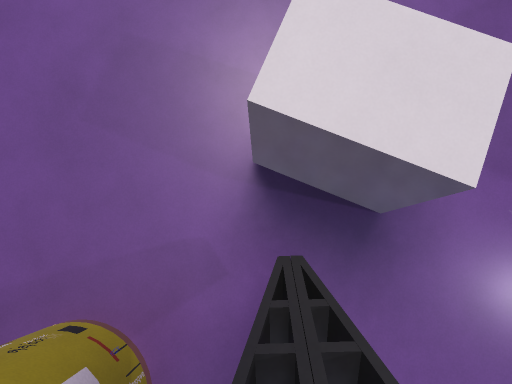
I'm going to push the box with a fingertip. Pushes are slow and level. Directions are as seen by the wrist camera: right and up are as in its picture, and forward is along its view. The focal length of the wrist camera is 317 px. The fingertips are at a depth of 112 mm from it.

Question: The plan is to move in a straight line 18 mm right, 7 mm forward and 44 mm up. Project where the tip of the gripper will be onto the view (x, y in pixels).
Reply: [335, 152]

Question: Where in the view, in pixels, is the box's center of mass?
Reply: [351, 119]

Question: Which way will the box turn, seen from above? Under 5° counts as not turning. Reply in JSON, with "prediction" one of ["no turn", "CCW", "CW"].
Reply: {"prediction": "no turn"}
